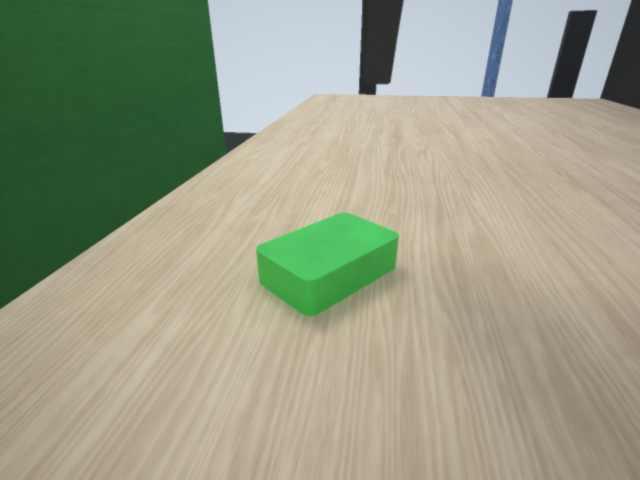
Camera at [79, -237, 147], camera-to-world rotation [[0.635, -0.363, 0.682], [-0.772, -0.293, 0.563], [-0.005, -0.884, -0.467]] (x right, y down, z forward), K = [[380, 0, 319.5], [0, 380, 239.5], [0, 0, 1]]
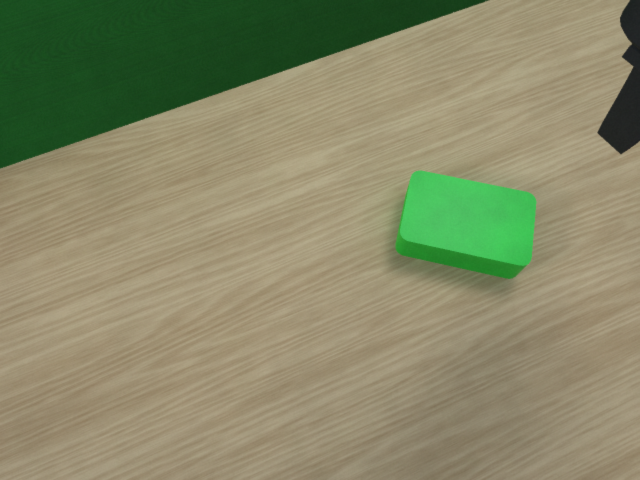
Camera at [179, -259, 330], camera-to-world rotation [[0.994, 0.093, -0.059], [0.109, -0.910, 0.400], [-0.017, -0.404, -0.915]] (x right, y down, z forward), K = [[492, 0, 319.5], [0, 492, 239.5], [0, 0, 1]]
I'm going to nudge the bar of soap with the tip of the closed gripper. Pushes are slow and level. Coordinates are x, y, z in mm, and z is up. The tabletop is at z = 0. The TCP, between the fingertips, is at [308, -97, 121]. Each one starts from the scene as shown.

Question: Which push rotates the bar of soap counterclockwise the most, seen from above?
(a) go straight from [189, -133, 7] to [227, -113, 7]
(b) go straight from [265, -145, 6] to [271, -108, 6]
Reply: (b)
